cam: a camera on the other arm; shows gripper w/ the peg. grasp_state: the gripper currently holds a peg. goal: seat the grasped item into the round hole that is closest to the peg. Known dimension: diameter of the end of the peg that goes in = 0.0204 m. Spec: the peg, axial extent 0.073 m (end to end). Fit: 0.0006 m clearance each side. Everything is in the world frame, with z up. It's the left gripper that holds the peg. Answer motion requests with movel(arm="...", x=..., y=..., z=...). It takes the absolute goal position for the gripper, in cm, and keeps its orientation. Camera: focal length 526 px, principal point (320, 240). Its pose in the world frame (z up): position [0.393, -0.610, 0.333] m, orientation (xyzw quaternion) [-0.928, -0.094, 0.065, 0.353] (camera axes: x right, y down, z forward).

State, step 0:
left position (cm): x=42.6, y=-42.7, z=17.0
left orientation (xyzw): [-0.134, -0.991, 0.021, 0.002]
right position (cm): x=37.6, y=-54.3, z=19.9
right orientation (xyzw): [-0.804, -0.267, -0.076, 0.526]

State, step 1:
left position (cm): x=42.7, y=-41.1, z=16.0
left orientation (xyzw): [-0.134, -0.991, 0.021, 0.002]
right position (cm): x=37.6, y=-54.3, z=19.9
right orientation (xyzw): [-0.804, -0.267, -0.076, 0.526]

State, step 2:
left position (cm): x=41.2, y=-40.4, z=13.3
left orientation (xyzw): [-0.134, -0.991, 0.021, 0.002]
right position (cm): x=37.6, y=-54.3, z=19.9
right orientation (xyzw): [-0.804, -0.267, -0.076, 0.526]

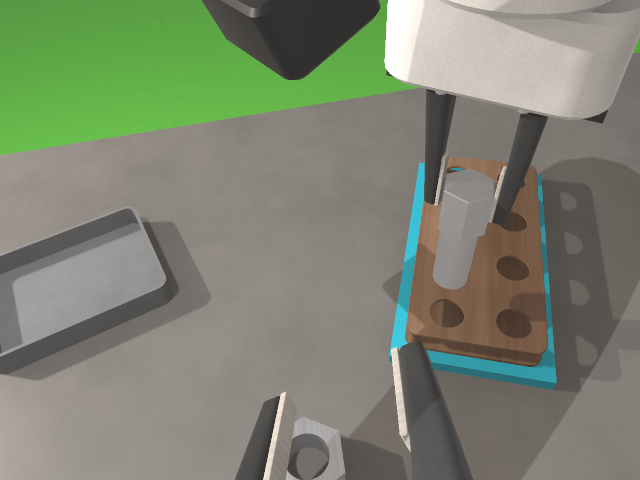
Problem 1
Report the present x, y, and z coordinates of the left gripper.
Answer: x=41.2, y=-40.4, z=13.3

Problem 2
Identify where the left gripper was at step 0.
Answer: x=42.6, y=-42.7, z=17.0

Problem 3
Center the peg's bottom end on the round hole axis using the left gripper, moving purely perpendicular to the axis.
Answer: movel(arm="left", x=41.4, y=-41.2, z=13.3)

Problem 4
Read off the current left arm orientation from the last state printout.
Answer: [-0.134, -0.991, 0.021, 0.002]
